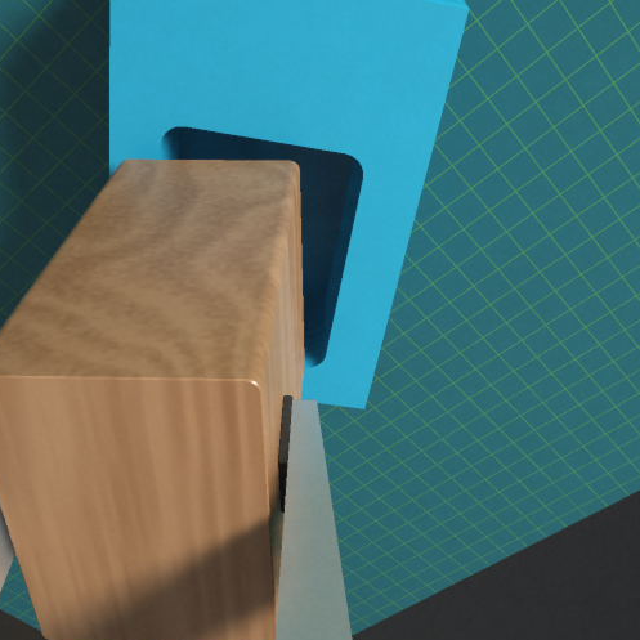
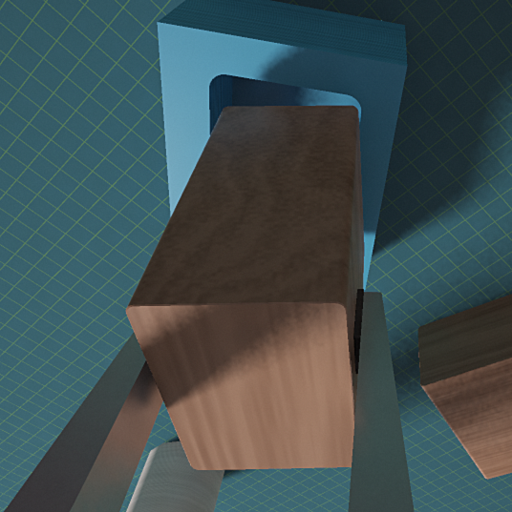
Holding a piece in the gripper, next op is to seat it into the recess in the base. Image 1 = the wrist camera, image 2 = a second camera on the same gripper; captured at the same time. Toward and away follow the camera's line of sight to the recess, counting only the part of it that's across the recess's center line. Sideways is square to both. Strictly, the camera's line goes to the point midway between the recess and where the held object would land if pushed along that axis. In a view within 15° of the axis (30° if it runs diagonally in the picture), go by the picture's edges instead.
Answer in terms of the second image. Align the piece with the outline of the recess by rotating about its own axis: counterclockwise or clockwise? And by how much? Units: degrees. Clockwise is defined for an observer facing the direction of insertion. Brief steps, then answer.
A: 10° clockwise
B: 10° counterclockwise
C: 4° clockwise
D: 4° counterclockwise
Across its leading end, its midline runs from (237, 187) to (361, 185)
Matched to the recess, that would run from (236, 177) to (361, 194)
So it's rolled about 10° counterclockwise
Answer: A

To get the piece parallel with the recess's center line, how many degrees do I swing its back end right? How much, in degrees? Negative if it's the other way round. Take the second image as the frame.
-2

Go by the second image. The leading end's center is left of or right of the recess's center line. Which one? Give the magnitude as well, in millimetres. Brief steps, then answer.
Leading end at (299, 186), recess at (281, 175)
Gap along the axis ≈ 7.2 mm
Pushed straight in, it lands at (302, 176)
Its miss has a component of 20.5 px right
Scale that way ≈ 2.87 px/mm
Offset = 20.5 / 2.87 = 7.1 mm
Answer: Right, 7.1 mm

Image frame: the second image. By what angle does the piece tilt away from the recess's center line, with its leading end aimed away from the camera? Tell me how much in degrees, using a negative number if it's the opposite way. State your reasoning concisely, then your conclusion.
Leading end at (299, 186)
50 mm back along its center line: (280, 283)
If it were straight, that would be at (275, 275)
The difference has a component of 5.7 px farther from the camera
At about 2.78 px/mm, that's 5.7 / 2.78 = 2.1 mm
Its back end leans asin(2.1 / 50) = 2° that way, so its leading end points closer to the camera
Answer: -2
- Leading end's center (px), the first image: (219, 272)
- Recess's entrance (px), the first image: (250, 259)
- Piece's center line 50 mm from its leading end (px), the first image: (182, 386)
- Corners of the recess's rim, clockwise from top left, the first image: (161, 122), (367, 157), (322, 370), (151, 346)
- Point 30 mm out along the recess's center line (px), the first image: (239, 323)
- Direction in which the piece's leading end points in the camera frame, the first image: [0.02, -0.55, 0.83]
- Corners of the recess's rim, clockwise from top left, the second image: (208, 71), (363, 97), (340, 258), (211, 240)
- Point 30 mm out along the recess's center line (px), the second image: (266, 220)
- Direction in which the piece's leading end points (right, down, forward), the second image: [-0.02, -0.64, 0.77]
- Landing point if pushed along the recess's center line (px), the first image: (222, 258)
